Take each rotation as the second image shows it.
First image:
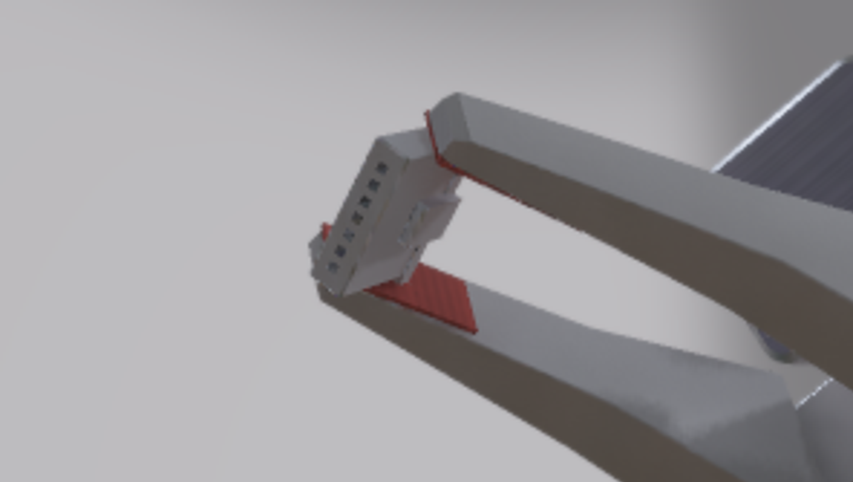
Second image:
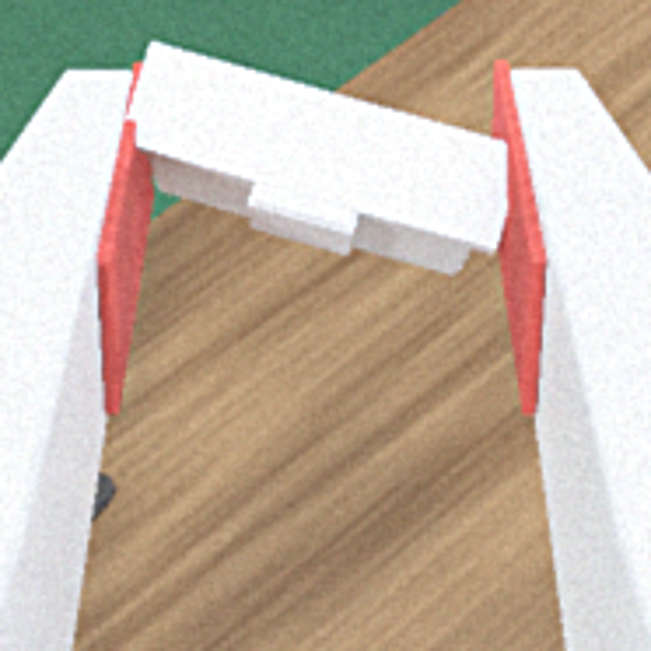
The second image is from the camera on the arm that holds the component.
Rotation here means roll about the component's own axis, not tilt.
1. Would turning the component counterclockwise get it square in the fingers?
yes

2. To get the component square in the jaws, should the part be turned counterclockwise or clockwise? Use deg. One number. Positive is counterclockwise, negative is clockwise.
16

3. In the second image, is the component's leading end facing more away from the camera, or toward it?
away
